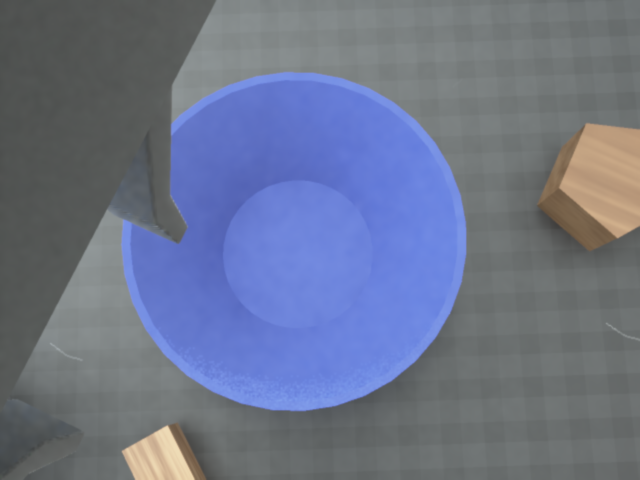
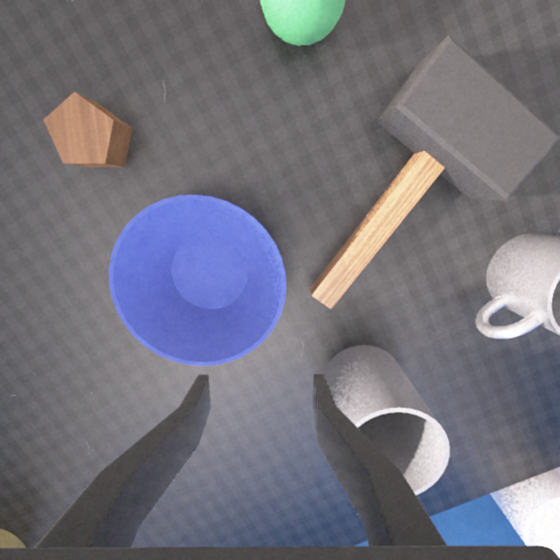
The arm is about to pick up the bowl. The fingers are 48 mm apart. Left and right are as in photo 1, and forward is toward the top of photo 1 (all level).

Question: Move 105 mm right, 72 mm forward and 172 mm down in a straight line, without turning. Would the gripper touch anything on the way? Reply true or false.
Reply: true
